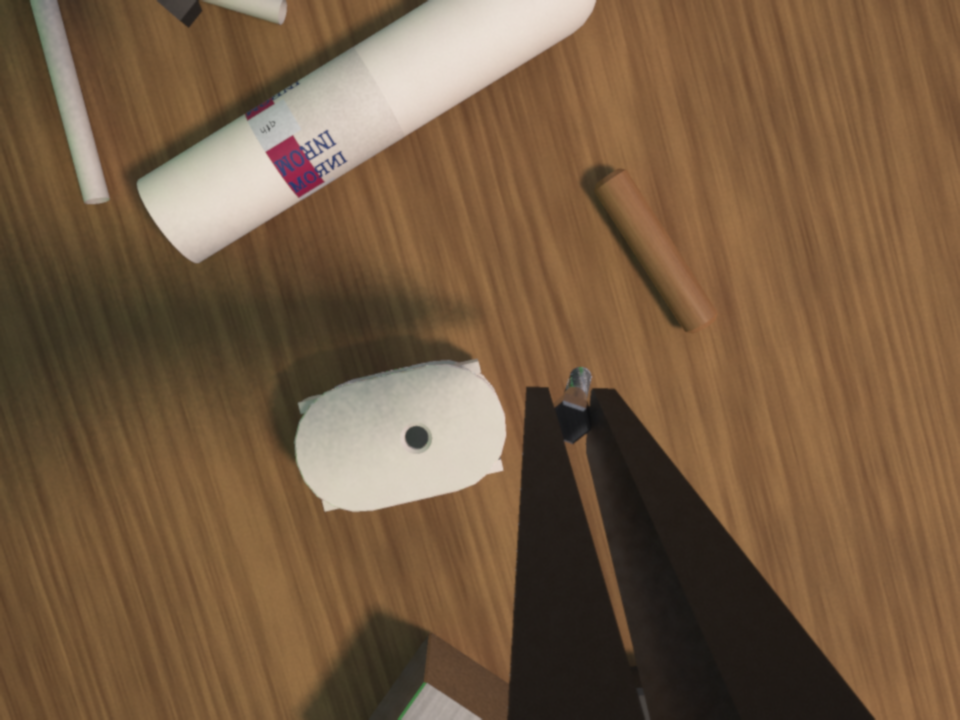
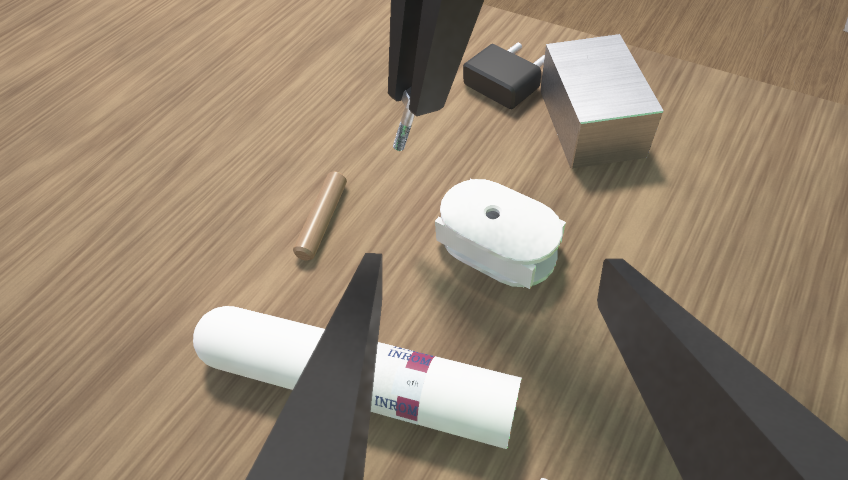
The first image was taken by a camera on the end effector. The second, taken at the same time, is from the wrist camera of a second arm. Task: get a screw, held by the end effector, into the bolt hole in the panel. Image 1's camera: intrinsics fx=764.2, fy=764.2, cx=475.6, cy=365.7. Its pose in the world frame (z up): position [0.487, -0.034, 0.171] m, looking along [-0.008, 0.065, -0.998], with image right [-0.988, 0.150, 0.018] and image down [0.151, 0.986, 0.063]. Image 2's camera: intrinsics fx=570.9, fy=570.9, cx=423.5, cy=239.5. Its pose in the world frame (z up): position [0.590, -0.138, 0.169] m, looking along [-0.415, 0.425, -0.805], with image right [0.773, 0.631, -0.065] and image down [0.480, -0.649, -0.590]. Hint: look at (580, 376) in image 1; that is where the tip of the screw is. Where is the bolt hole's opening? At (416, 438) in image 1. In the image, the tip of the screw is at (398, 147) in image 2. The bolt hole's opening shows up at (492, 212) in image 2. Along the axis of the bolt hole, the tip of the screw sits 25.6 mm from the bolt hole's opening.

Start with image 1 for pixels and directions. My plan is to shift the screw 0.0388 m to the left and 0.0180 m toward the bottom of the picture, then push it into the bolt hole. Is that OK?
No. Swing the screw's tail end 13° to the right and 13° toward the top of the picture, pivoting on its tip. Then make that move, and slide it straight in.

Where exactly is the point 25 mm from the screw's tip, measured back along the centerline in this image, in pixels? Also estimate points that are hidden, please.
(570, 414)

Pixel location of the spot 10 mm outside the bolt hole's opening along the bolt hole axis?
(413, 444)

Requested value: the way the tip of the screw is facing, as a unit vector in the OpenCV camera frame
[0.21, -0.28, 0.94]

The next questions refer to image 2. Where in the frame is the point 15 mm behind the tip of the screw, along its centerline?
(406, 121)

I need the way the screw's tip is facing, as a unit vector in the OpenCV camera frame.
[-0.25, 0.56, 0.79]

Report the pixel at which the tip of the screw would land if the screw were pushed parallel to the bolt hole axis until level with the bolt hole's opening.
(404, 187)

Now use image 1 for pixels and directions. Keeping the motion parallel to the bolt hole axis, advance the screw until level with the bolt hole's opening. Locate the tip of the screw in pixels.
(565, 369)

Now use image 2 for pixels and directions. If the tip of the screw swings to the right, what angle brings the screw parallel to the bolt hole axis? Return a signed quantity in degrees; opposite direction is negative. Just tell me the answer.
+18

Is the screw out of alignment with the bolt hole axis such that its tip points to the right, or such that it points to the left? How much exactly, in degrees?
Left, 18°
